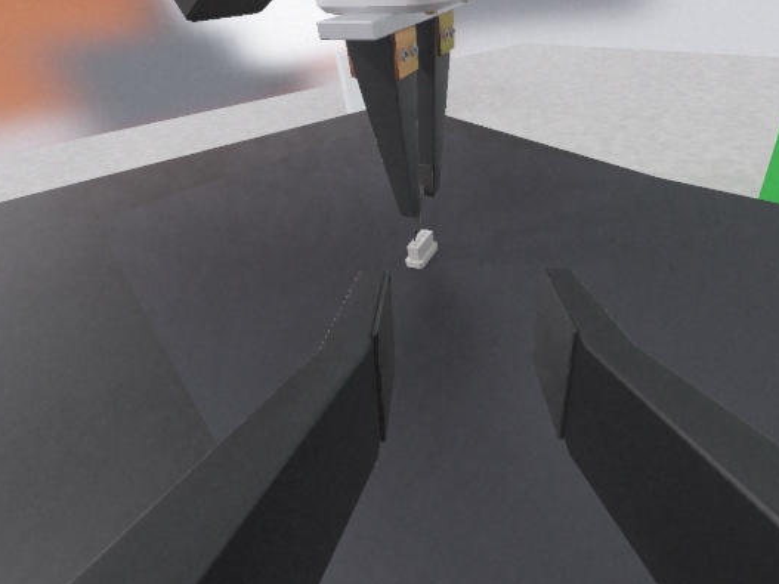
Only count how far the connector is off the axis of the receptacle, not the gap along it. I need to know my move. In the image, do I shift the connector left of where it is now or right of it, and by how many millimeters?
Right of it, 1.9 mm

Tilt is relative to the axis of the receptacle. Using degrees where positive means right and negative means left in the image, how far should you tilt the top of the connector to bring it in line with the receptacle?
-11°

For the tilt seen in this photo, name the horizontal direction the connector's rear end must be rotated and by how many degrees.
Left, 11°

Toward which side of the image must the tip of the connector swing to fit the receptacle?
Right

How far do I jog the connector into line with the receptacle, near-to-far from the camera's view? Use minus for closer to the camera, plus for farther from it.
+3.8 mm
